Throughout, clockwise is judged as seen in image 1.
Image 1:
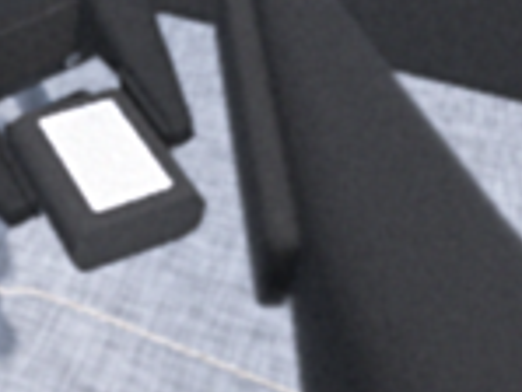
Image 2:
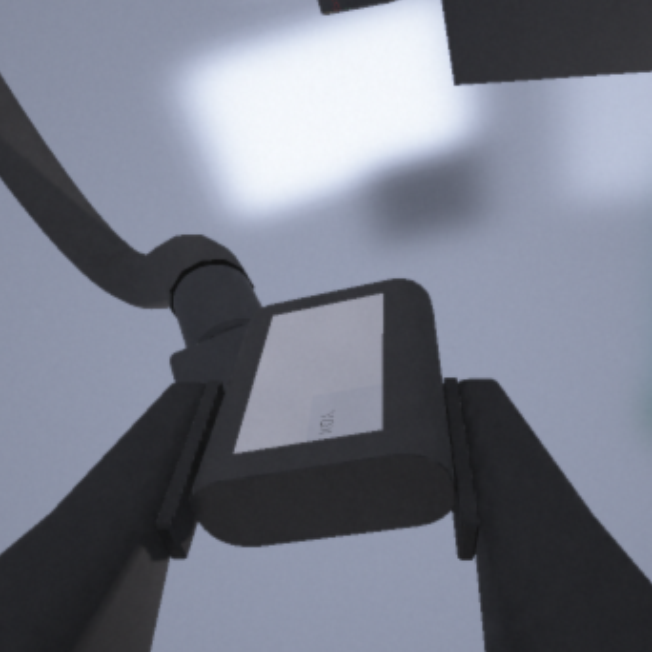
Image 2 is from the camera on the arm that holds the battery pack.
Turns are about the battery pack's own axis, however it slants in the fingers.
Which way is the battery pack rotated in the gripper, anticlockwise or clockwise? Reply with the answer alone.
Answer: clockwise

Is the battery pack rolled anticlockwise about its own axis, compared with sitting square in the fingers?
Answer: no
